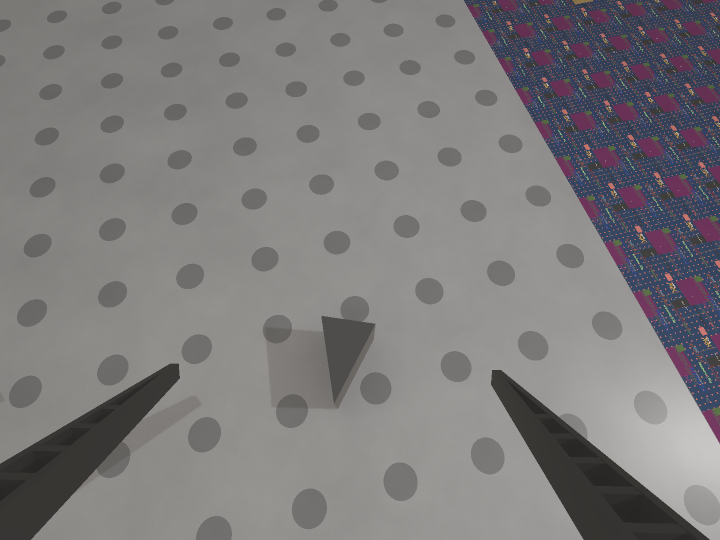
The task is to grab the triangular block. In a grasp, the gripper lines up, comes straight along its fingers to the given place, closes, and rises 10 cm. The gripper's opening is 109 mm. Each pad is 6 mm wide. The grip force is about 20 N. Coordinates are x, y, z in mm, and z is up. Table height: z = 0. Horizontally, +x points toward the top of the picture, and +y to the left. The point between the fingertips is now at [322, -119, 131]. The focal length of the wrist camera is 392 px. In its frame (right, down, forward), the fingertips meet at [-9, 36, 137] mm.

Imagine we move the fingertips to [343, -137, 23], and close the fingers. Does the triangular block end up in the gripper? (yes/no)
yes

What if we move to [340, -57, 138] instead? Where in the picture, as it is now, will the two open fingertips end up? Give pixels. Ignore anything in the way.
[6, 316] and [313, 322]

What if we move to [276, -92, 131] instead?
[62, 527] and [423, 536]

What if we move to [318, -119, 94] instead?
[213, 396] and [467, 401]

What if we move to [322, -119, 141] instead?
[165, 365] and [501, 372]

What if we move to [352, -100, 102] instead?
[176, 315] and [419, 319]

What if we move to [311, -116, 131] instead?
[164, 403] and [486, 410]

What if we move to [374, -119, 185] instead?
[131, 148] and [524, 153]
